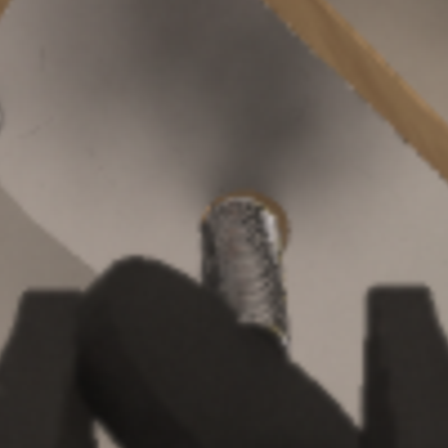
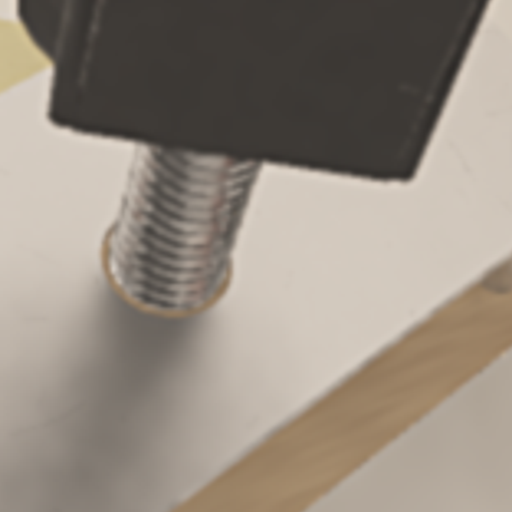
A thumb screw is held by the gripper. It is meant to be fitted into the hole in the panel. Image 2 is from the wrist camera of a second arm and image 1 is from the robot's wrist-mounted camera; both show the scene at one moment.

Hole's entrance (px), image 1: (244, 232)
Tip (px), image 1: (240, 232)
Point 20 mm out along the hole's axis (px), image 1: (247, 311)
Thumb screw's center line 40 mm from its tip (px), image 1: (246, 411)
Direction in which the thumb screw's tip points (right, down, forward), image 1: [-0.03, -0.51, 0.86]
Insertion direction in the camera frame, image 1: [-0.03, -0.51, 0.86]
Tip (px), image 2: (166, 263)
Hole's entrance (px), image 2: (167, 259)
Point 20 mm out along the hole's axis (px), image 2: (214, 102)
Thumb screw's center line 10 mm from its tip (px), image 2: (188, 189)
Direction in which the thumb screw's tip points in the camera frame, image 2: [-0.20, 0.69, 0.69]
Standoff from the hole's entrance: 0.1 mm
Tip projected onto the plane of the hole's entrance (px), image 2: (165, 265)
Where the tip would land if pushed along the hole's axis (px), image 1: (240, 231)
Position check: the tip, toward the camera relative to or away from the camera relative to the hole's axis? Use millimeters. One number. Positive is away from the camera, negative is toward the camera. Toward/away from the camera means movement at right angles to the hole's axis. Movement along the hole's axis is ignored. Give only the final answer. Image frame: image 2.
-0.6
